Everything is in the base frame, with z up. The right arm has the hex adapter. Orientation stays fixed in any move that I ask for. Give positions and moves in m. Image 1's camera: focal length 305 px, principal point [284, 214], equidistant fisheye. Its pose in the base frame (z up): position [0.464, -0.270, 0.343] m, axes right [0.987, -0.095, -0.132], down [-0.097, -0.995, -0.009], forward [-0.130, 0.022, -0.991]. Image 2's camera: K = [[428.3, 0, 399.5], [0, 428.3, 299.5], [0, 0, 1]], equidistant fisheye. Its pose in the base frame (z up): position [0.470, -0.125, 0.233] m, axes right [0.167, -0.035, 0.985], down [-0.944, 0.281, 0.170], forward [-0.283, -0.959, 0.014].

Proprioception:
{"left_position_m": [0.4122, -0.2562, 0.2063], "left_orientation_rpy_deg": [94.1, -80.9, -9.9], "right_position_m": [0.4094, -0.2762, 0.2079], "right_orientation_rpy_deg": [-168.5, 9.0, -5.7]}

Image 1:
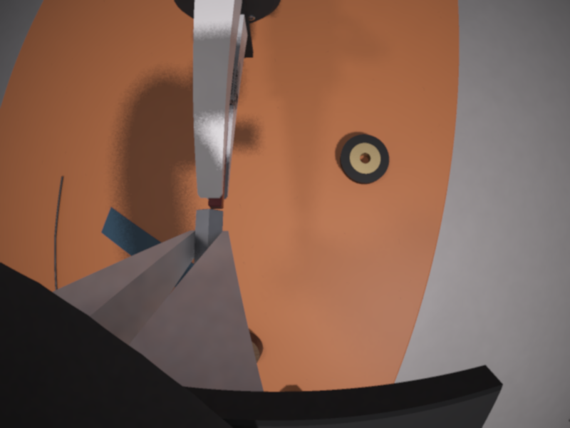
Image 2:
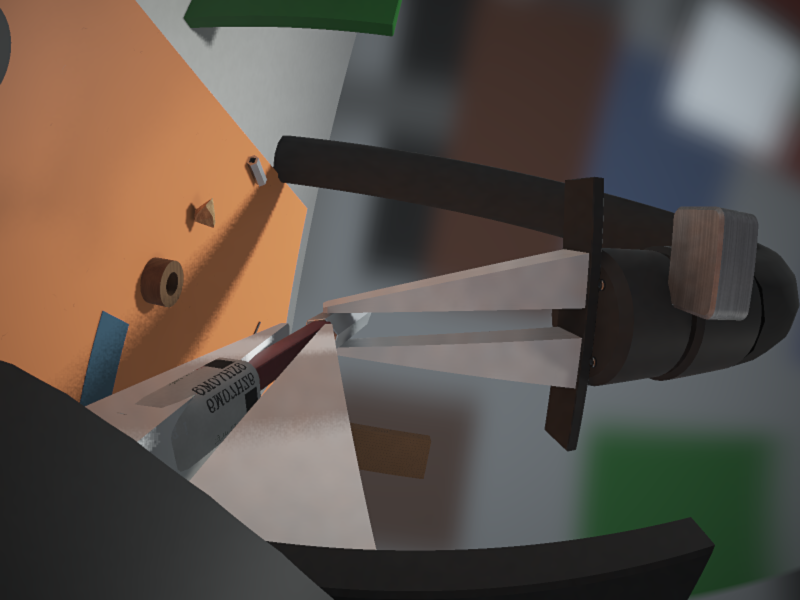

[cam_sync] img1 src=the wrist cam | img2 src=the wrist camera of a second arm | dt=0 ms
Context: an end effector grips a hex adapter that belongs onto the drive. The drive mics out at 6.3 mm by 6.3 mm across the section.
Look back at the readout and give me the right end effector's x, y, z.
[0.4094, -0.2762, 0.2079]
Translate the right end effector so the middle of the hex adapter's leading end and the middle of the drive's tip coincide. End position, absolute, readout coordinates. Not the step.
[0.4130, -0.2748, 0.2092]
